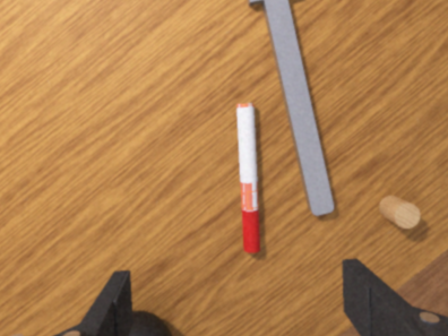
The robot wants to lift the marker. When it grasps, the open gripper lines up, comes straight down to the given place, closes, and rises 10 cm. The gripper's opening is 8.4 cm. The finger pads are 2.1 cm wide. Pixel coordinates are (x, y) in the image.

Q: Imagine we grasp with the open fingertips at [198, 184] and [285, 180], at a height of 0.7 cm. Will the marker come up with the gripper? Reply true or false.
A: true
